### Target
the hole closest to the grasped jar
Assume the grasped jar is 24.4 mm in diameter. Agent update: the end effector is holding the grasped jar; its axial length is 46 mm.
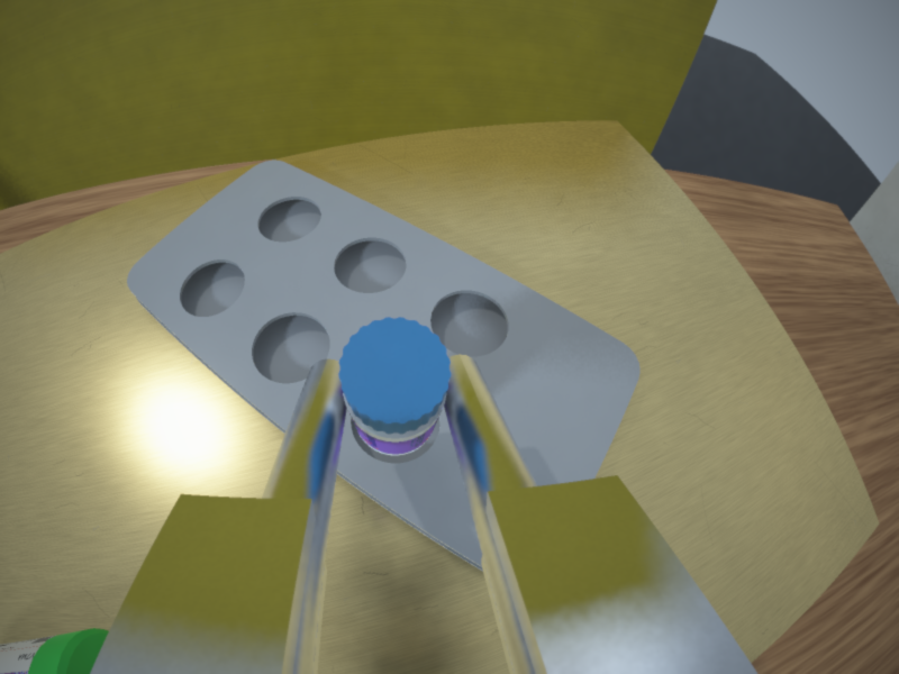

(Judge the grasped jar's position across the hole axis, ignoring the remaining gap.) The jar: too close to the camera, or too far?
Too close
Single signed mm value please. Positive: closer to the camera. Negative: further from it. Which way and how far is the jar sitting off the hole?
8
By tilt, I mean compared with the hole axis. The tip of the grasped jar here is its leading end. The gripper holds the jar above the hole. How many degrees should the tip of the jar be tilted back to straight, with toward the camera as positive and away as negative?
+8°
